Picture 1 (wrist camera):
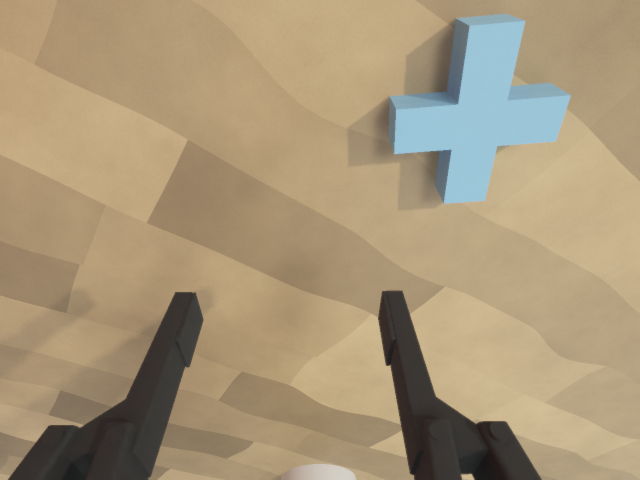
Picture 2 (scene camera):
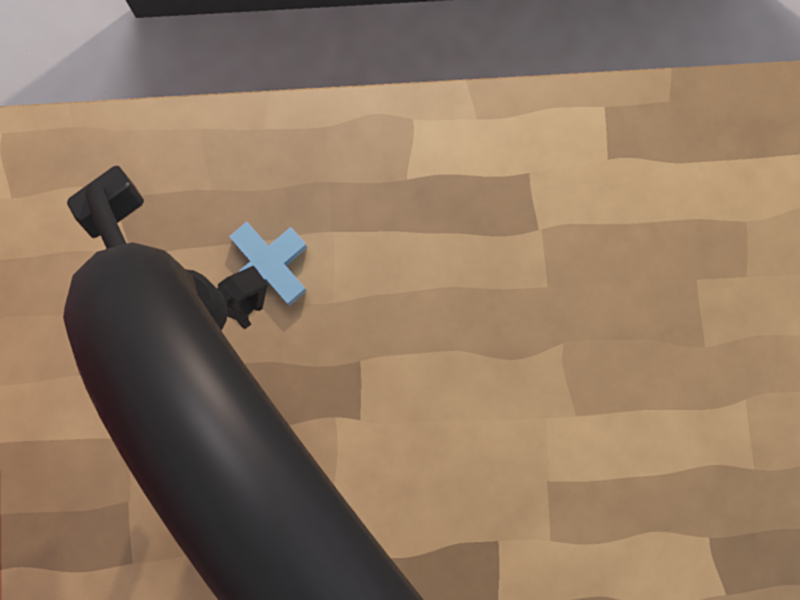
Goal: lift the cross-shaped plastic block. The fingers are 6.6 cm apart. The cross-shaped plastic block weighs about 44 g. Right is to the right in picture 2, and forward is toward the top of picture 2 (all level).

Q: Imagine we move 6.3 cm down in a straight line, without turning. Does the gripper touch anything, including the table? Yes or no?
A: No
